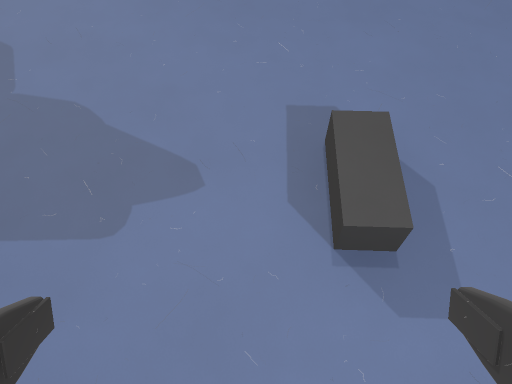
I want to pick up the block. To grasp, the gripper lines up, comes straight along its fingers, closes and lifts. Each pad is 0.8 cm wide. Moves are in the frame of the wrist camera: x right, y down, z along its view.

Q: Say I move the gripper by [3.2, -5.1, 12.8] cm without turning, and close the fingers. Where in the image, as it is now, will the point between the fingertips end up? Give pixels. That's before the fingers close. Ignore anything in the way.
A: [310, 151]

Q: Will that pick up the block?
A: Yes

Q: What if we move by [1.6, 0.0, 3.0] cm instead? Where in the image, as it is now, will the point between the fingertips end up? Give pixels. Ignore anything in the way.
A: [303, 279]

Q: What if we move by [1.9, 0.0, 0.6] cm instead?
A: [327, 300]

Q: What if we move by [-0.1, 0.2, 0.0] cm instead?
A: [246, 316]

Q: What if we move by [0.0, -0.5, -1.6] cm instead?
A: [251, 305]

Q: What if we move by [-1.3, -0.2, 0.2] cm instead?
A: [199, 296]
